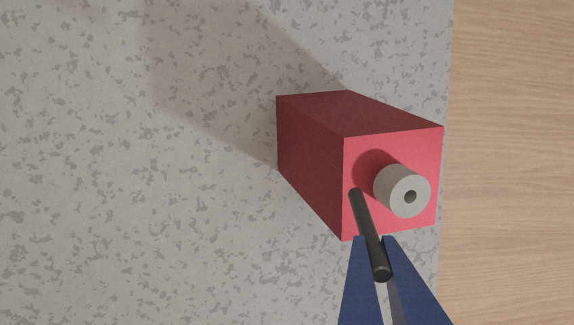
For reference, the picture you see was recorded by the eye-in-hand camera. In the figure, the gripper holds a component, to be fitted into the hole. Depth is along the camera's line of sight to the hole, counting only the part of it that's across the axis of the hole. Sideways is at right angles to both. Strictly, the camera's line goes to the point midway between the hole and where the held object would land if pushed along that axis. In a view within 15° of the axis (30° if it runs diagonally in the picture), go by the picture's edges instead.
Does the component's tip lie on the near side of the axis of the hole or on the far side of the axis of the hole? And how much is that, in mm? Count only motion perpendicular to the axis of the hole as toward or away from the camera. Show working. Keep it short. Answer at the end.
Leading end at (355, 193), hole at (410, 196)
Gap along the axis ≈ 3.2 mm
Pushed straight in, it lands at (351, 190)
Its miss has a component of 50.5 px to the near side
Scale that way ≈ 2.06 px/mm
Offset = 50.5 / 2.06 = 24.5 mm
Answer: 24.5 mm to the near side

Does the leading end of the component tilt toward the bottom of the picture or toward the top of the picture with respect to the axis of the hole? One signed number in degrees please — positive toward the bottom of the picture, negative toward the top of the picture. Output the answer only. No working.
-13

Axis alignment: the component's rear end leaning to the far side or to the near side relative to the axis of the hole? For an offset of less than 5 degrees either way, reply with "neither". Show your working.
Leading end at (355, 193)
50 mm back along its center line: (380, 272)
If it were straight, that would be at (434, 259)
The difference has a component of 27.3 px to the near side
At about 2.71 px/mm, that's 27.3 / 2.71 = 10.1 mm
Its rear end leans asin(10.1 / 50) = 12° that way, so its leading end points to the far side
Answer: near side

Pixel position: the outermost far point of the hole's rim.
(414, 200)

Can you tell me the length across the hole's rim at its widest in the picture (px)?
15

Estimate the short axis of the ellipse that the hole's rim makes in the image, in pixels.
11

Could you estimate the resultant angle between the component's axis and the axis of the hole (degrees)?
18

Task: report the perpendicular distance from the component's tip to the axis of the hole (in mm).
27.2
